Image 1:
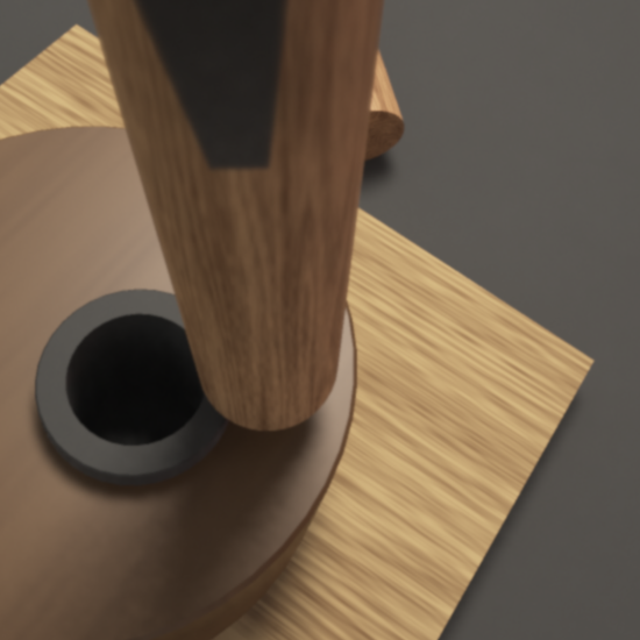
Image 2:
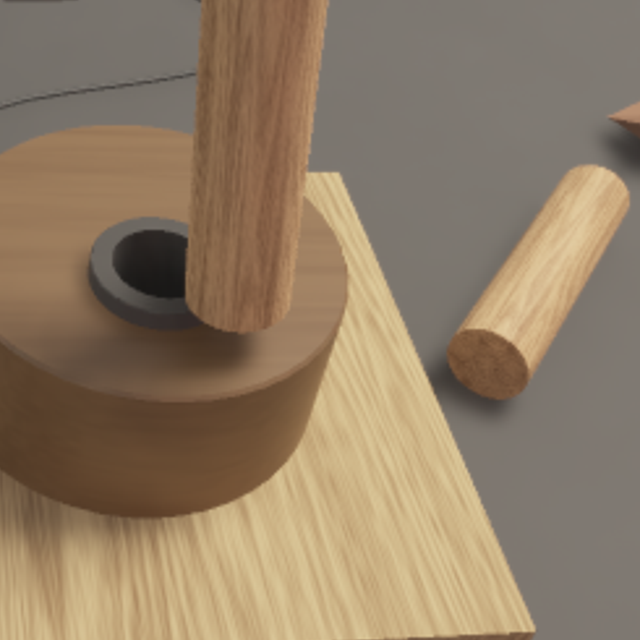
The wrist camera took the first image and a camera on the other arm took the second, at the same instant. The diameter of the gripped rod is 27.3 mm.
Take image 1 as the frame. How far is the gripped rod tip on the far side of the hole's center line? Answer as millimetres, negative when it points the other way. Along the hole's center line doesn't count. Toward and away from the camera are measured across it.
1
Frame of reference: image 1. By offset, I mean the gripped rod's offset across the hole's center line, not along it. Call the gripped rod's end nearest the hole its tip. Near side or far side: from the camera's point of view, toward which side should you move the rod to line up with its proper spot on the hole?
Near side
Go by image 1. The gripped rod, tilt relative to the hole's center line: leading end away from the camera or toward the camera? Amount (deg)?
Away, 3°
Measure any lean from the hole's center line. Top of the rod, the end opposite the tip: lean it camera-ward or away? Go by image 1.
Away
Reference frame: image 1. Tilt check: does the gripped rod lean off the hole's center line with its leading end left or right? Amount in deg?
Right, 6°
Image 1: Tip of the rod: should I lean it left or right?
Left.
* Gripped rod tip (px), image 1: (268, 361)
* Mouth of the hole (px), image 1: (137, 377)
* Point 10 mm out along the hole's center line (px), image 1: (134, 357)
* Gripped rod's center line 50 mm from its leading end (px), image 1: (259, 247)
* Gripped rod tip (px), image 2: (237, 295)
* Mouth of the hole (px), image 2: (161, 262)
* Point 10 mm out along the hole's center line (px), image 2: (167, 235)
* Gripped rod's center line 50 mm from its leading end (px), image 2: (251, 135)
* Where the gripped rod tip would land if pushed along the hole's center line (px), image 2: (232, 315)
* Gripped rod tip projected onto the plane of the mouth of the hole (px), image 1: (265, 374)
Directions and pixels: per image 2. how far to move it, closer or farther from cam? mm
farther, 14 mm
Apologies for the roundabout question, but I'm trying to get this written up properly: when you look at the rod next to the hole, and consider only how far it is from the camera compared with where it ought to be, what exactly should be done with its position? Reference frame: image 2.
Move it farther from the camera
